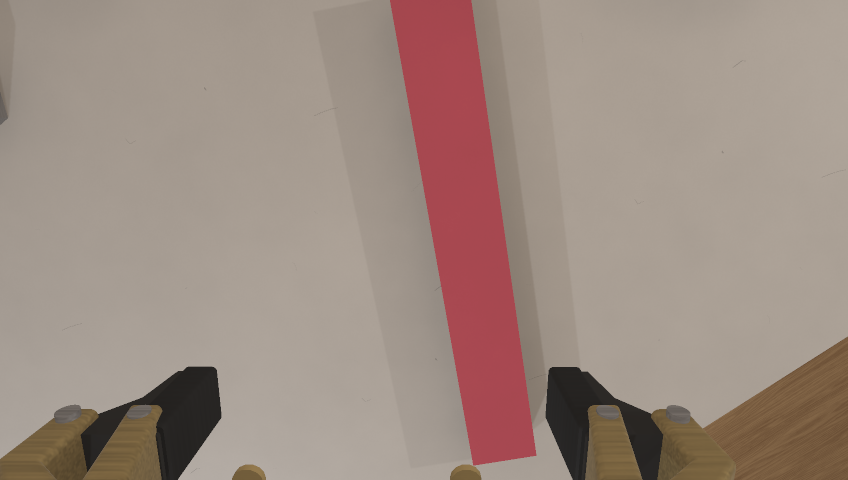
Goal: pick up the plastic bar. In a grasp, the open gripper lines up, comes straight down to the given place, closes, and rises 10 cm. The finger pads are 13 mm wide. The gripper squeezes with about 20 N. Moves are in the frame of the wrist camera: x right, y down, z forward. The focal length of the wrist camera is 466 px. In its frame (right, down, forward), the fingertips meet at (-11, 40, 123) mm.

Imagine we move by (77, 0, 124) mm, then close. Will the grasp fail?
Yes.

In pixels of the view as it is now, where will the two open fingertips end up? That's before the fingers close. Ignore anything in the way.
(468, 316) and (630, 316)

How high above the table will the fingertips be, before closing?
13 mm
